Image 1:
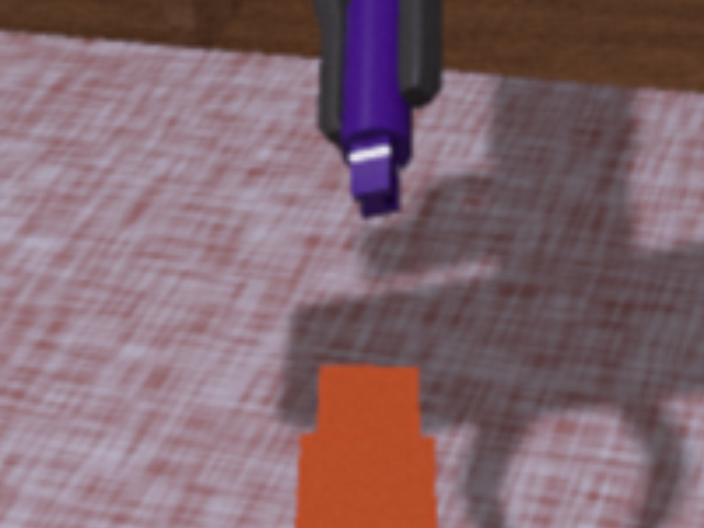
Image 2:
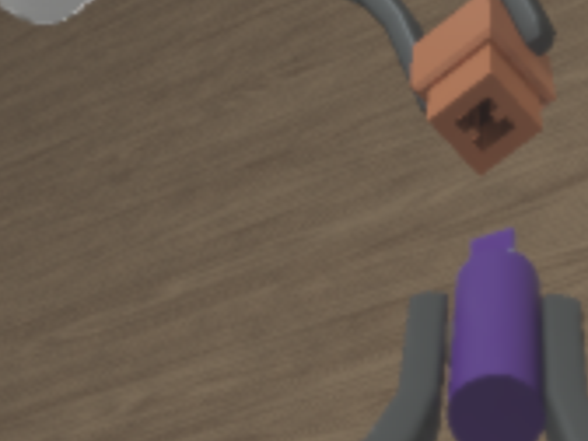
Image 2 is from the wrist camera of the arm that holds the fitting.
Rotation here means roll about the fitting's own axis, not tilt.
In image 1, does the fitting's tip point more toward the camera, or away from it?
Toward
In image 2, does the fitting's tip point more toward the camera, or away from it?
Away
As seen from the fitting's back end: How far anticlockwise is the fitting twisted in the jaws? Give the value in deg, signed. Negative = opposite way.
+21
